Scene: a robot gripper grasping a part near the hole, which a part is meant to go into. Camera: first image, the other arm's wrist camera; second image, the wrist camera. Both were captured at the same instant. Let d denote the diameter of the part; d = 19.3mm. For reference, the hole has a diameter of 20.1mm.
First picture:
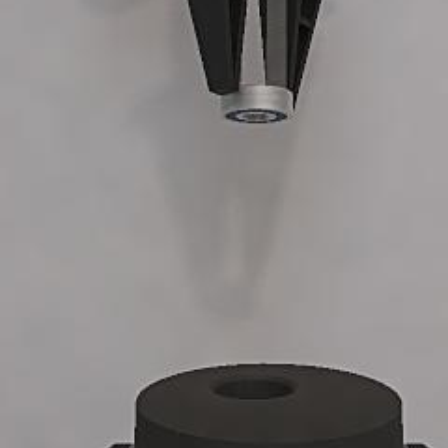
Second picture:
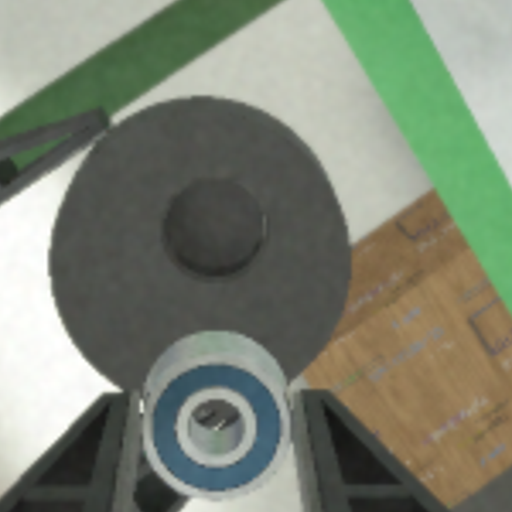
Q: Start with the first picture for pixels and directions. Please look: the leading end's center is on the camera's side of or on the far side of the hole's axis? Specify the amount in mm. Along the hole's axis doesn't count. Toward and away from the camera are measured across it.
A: 0.0 mm
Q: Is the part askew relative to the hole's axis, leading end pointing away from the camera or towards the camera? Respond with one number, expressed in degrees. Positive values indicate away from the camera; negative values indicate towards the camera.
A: 0
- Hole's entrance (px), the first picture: [253, 386]
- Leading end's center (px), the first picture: [256, 116]
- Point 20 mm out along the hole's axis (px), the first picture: [254, 303]
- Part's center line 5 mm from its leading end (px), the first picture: [256, 98]
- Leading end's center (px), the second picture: [216, 402]
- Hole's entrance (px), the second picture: [215, 229]
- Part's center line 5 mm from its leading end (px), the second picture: [216, 422]
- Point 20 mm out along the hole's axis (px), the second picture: [215, 266]
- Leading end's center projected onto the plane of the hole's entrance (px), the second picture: [215, 229]
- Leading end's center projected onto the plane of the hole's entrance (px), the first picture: [253, 386]
